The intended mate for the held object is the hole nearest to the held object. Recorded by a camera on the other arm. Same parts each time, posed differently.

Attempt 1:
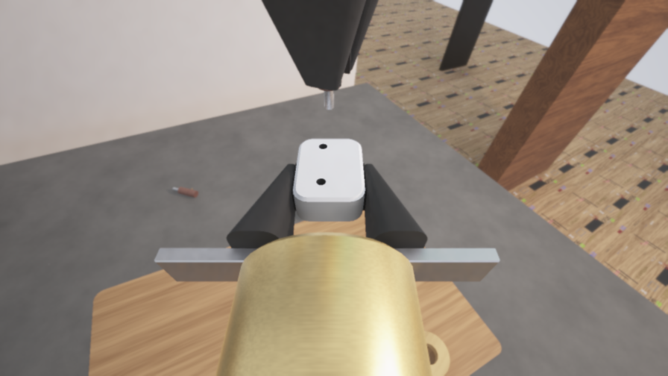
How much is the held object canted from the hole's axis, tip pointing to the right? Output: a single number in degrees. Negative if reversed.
0
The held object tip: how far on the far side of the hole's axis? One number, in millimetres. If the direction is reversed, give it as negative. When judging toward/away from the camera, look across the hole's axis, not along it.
-1.1
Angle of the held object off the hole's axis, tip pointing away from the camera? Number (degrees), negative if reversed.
0
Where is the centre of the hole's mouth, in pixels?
(323, 146)
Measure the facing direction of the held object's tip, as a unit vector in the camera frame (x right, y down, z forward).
[0.00, 0.68, 0.73]

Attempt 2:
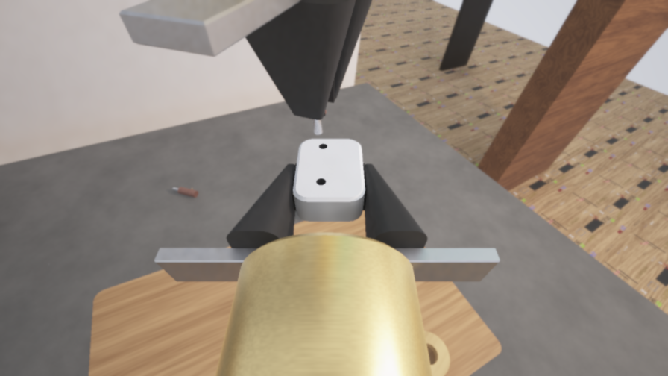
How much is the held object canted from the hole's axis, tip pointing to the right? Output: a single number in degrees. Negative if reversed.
5
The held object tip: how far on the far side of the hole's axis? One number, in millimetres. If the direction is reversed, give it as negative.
2.0
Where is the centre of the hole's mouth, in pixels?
(323, 146)
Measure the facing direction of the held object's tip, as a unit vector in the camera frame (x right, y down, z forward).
[0.09, 0.72, 0.69]

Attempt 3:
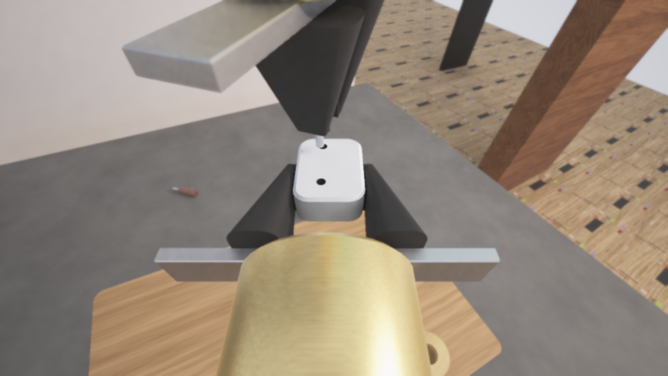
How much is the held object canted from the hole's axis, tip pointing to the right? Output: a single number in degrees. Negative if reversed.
0
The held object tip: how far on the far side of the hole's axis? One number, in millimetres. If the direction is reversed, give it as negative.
-3.8
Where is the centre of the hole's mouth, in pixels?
(323, 146)
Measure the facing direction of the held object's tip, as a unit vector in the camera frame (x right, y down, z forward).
[0.00, 0.68, 0.73]

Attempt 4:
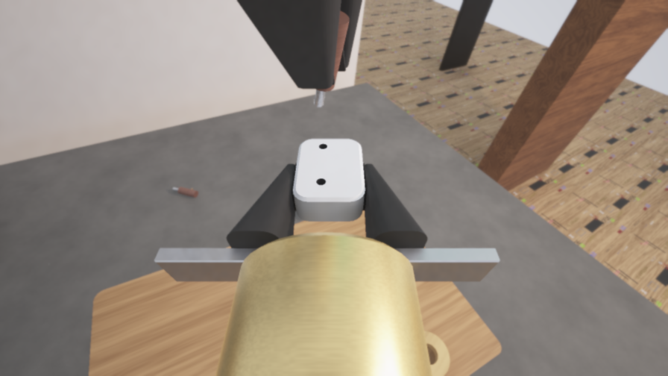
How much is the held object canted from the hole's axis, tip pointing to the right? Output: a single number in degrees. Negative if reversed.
-11
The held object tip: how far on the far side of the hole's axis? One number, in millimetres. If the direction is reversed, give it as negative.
-2.9
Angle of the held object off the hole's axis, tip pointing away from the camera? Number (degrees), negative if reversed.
9
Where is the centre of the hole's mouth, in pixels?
(323, 146)
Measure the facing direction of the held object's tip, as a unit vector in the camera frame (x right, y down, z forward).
[-0.20, 0.56, 0.80]

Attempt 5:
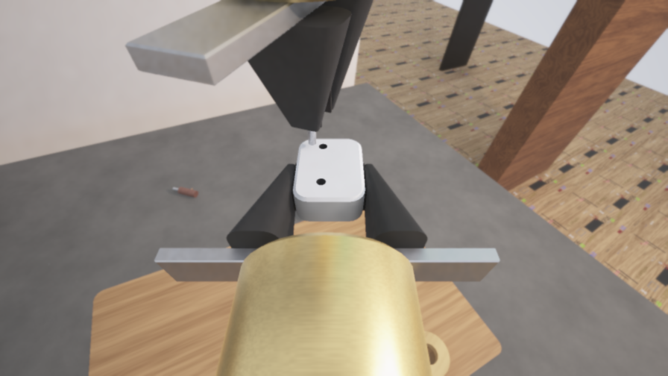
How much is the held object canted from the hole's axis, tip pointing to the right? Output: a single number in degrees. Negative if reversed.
-1
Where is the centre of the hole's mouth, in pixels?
(323, 146)
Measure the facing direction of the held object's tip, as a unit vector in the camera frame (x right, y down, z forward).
[-0.01, 0.75, 0.66]

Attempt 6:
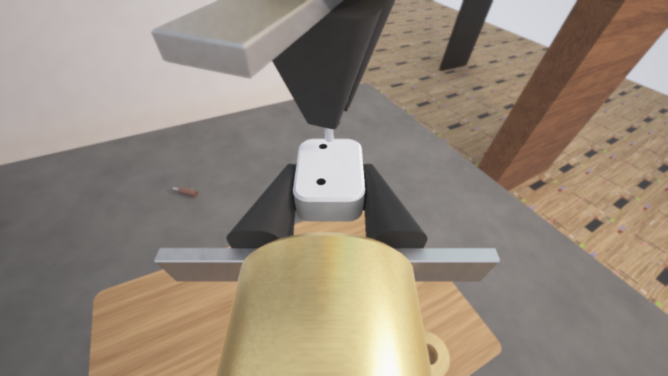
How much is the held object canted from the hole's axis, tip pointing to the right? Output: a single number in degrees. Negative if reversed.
2
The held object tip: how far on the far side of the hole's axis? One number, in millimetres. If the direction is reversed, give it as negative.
-1.8
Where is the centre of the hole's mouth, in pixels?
(323, 146)
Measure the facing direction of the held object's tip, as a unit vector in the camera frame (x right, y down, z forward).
[0.04, 0.69, 0.72]

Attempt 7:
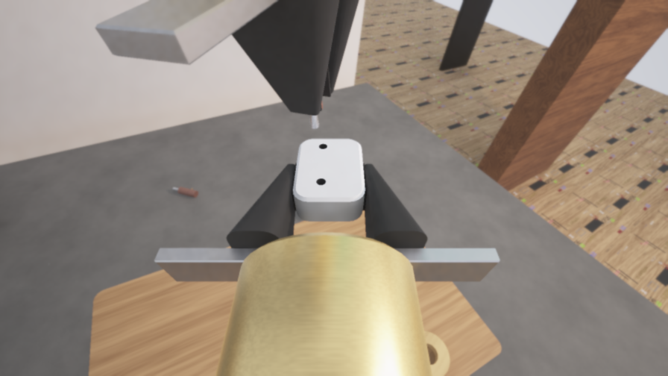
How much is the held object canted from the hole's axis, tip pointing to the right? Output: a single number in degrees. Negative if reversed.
4
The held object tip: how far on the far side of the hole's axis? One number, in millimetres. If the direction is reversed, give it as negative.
4.2
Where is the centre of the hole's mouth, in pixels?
(323, 146)
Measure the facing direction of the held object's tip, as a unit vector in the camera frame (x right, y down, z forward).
[0.07, 0.65, 0.75]

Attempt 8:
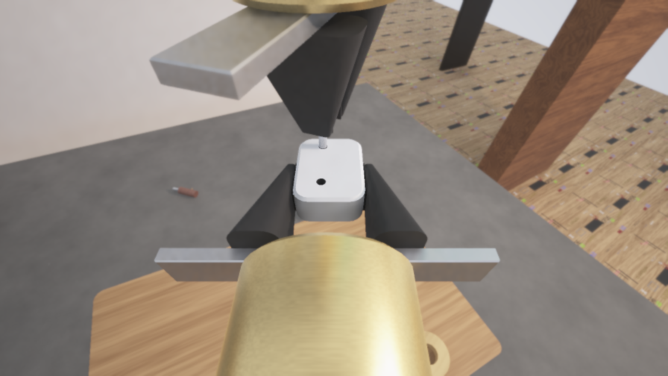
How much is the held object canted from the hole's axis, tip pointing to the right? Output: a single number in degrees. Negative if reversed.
0
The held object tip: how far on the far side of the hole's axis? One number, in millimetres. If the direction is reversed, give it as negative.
0.0
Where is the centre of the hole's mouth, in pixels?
(323, 146)
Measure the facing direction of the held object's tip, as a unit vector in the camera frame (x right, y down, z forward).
[0.00, 0.68, 0.73]
